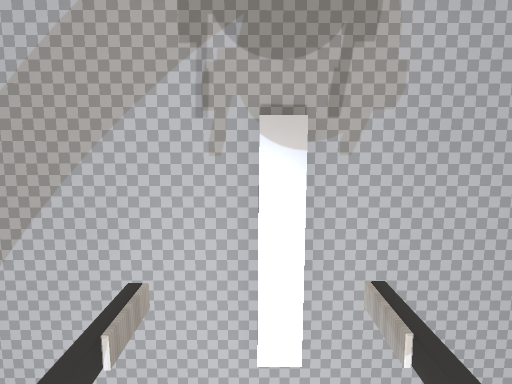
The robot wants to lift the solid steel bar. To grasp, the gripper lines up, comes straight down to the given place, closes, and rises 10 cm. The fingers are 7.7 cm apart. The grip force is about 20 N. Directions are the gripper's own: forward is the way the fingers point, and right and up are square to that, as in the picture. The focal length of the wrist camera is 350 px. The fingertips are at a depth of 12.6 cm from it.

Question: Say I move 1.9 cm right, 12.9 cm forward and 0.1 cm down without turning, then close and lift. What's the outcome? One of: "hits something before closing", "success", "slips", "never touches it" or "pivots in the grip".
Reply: success
